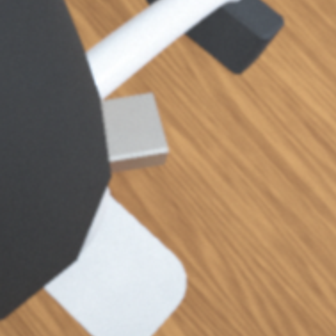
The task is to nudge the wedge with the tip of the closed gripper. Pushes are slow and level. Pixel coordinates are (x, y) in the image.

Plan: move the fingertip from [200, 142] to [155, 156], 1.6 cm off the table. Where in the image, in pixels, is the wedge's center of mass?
[122, 140]

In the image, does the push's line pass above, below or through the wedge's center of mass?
Below it

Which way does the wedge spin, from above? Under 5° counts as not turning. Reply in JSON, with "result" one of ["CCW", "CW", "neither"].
{"result": "CW"}
